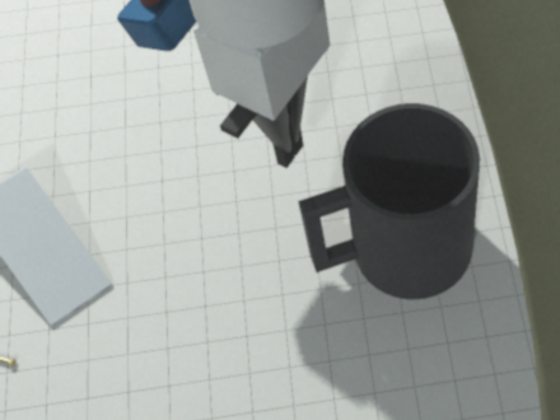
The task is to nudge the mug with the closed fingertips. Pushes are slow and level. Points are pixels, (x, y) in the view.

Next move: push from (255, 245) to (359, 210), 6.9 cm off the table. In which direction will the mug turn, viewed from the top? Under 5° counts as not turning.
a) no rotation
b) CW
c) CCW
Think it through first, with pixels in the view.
In the view, it goes mostly right.
The center of mass is at (402, 214). Projected to the push's height, it's at (401, 194).
The push's line passes through the center of mass.
Pushing right, through the center of mass, slides it with almost no turn.
Answer: a
